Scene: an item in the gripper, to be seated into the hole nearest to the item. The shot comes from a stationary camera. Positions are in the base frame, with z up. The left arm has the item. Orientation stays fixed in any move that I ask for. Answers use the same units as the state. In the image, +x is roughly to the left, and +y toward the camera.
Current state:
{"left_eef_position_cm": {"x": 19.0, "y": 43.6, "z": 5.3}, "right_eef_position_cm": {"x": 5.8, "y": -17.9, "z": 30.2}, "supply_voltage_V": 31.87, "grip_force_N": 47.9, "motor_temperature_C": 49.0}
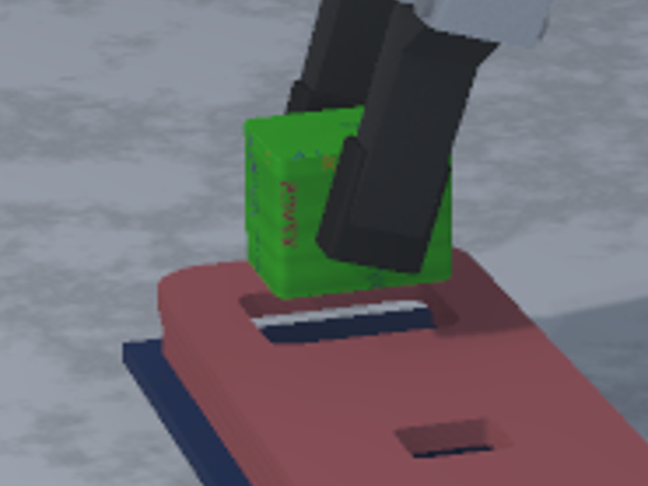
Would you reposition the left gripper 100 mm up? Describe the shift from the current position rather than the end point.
{"x": 0.0, "y": 0.0, "z": 10.0}
